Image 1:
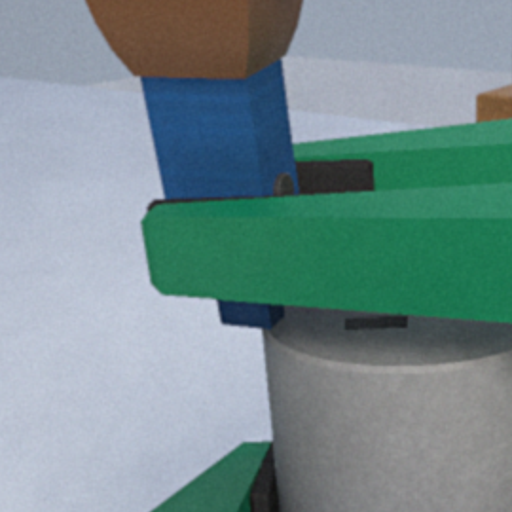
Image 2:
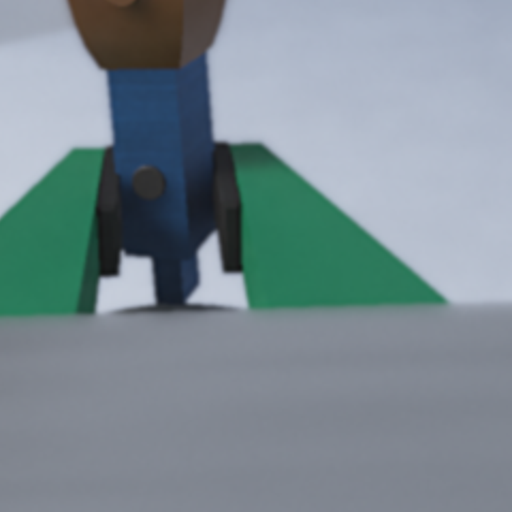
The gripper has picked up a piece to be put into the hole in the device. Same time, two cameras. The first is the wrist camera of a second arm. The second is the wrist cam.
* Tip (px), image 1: (253, 320)
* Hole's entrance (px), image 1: (376, 321)
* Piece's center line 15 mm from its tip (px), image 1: (229, 174)
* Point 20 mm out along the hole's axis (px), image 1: (365, 114)
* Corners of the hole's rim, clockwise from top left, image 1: (345, 316), (407, 314), (407, 327), (343, 329)
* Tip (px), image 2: (178, 294)
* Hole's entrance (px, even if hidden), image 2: (173, 352)
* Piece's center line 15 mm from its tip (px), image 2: (166, 154)
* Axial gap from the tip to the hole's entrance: 0.3 mm
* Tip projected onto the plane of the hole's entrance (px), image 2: (178, 297)
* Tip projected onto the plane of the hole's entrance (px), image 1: (253, 323)
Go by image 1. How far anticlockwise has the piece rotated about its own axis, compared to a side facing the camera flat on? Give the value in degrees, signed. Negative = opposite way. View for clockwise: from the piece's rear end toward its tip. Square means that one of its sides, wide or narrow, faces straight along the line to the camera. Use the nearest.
-30
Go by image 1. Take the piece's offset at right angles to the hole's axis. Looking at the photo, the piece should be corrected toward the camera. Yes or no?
Yes
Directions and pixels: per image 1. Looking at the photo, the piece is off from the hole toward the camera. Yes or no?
No
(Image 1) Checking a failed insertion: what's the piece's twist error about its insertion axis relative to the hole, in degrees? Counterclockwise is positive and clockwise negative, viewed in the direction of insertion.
-20°
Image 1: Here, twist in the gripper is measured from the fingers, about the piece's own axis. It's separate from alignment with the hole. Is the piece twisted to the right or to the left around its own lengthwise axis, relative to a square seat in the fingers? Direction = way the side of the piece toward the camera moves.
Left
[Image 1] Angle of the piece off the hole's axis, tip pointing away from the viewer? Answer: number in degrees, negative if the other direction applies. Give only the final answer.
7
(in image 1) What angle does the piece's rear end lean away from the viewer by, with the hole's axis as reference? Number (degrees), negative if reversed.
-7
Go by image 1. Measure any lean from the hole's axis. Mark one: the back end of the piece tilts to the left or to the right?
left
